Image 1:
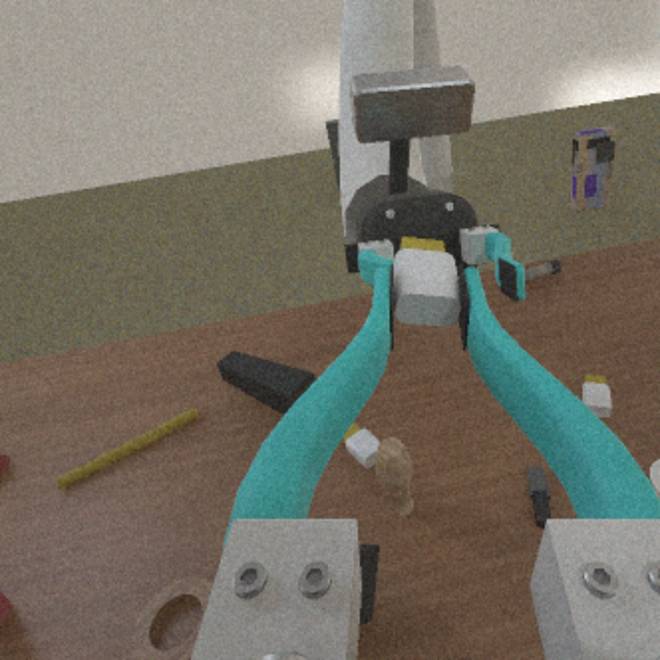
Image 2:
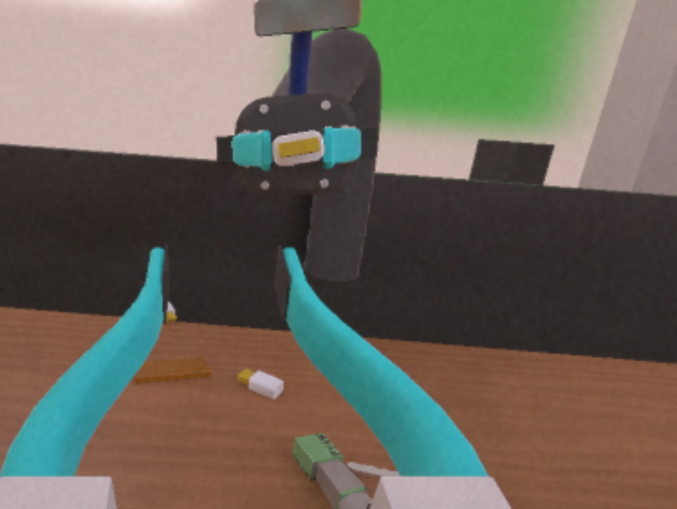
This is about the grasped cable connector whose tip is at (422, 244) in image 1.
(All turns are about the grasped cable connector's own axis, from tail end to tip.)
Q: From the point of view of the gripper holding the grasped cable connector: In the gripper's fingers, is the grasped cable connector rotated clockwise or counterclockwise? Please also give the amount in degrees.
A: 7° clockwise
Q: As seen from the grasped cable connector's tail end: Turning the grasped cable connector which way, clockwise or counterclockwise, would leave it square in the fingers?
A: Counterclockwise
